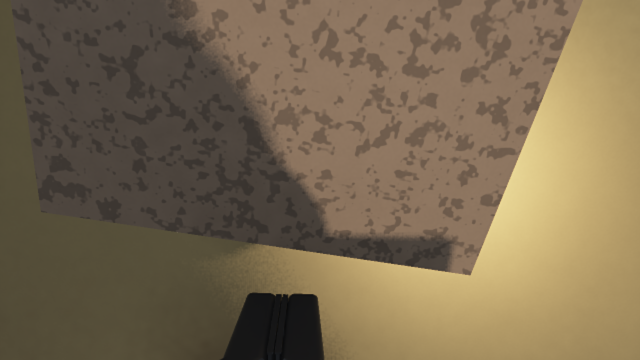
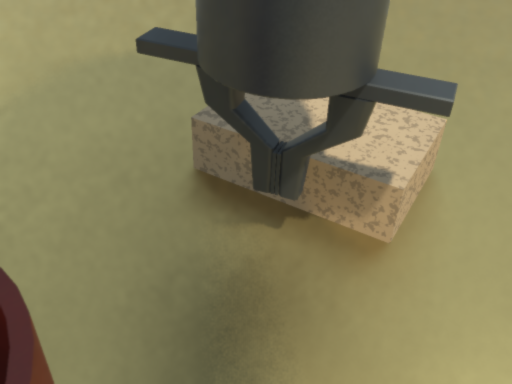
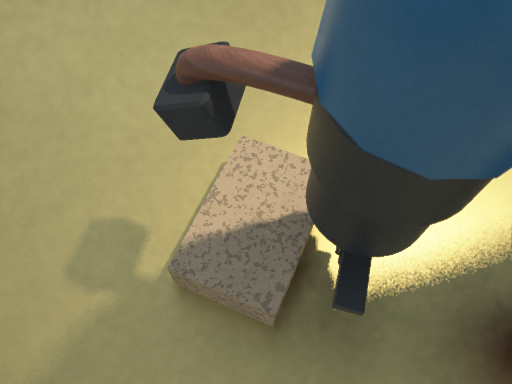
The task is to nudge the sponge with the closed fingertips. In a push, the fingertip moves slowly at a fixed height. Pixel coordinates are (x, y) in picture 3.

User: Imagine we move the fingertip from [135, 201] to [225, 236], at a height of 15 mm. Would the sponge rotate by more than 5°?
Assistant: Yes
